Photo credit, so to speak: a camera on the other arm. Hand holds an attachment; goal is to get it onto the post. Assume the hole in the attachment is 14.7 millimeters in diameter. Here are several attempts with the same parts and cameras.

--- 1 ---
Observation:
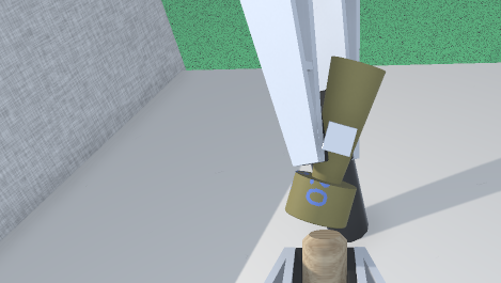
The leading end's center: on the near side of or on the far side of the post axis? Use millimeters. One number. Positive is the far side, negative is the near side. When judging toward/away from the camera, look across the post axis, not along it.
1.9
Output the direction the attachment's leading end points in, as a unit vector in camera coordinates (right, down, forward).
[-0.27, 0.96, 0.02]
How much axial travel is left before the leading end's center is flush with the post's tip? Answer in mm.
4.4 mm

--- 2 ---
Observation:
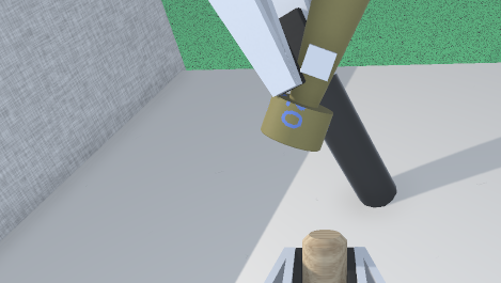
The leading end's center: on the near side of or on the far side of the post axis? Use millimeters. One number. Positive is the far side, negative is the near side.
6.6
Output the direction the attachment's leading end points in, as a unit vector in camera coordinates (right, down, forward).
[-0.34, 0.93, 0.15]
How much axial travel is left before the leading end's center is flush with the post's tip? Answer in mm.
27.9 mm

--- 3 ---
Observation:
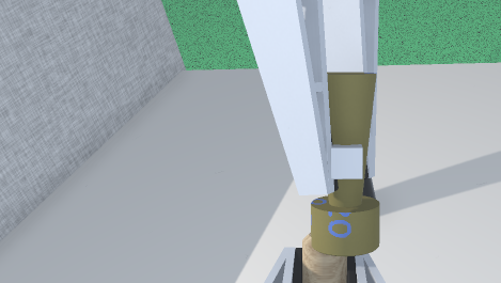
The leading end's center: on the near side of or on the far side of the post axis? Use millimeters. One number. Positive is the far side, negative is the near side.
-10.6
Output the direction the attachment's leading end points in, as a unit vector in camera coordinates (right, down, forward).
[0.00, 0.99, 0.13]
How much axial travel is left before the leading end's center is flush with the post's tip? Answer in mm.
0.3 mm

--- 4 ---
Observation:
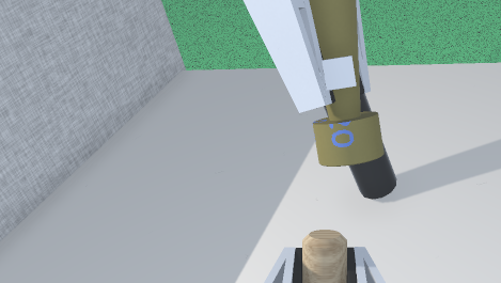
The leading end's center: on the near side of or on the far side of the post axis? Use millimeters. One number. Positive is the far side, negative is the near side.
-2.1
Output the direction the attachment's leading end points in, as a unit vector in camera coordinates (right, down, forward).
[0.15, 0.98, 0.13]
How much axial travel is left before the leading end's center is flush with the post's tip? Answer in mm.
23.6 mm

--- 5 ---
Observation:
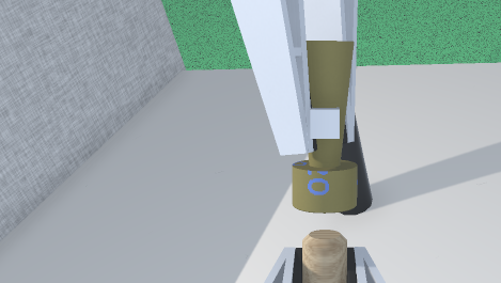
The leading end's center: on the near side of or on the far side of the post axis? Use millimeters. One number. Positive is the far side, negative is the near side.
0.0
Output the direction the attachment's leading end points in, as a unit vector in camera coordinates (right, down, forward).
[0.00, 0.99, 0.12]
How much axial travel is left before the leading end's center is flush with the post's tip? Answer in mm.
9.1 mm
